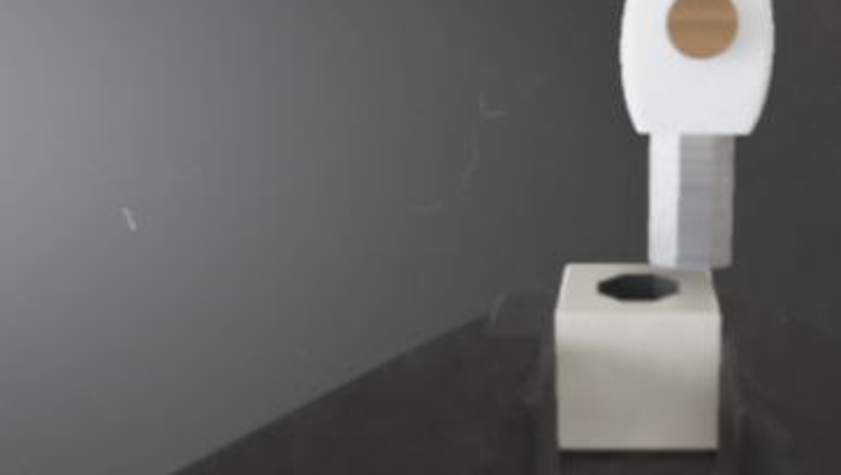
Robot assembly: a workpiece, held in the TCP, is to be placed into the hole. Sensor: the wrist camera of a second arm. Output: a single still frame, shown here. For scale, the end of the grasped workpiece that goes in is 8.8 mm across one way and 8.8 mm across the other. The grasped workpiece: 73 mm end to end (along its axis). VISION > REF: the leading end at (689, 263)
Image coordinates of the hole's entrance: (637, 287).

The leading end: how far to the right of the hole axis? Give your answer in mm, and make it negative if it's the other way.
5.7
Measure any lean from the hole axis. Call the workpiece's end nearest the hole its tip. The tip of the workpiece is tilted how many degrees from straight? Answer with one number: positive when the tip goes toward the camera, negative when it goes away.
+10°
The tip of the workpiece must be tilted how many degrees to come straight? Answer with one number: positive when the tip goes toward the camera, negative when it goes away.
-10°
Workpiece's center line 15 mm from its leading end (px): (691, 127)
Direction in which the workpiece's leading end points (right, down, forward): [-0.01, 0.99, 0.15]
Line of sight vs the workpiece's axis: 81°
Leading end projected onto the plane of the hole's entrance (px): (688, 285)
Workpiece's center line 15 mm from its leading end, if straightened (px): (691, 130)
